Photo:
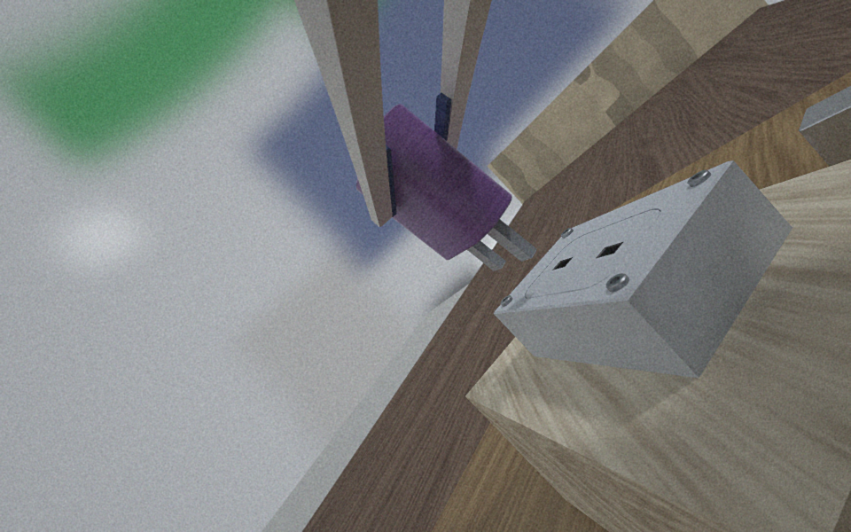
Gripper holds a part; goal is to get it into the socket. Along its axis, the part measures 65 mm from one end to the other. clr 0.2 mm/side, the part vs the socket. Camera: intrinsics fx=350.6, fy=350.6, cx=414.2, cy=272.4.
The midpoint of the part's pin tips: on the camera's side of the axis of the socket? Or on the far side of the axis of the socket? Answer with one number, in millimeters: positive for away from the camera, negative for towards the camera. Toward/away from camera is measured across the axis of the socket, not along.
13.0

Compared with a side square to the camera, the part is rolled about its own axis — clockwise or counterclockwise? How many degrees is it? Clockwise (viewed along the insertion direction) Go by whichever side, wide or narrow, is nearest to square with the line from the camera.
Counterclockwise, 26°

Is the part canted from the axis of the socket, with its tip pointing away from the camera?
Yes

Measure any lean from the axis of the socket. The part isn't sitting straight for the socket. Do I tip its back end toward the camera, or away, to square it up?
Away

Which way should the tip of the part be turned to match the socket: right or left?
Left

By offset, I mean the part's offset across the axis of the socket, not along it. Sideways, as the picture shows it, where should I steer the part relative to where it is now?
Further right

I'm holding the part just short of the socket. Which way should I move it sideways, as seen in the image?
Right.

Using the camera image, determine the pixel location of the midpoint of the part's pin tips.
(514, 261)

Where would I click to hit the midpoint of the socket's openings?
(583, 257)

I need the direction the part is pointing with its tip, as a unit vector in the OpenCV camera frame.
[0.79, 0.61, 0.09]

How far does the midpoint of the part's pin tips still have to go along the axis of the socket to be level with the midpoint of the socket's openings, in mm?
10.9 mm

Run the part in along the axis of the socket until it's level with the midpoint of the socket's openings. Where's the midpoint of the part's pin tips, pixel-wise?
(533, 283)

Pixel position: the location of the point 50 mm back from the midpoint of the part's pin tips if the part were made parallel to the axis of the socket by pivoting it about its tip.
(422, 163)
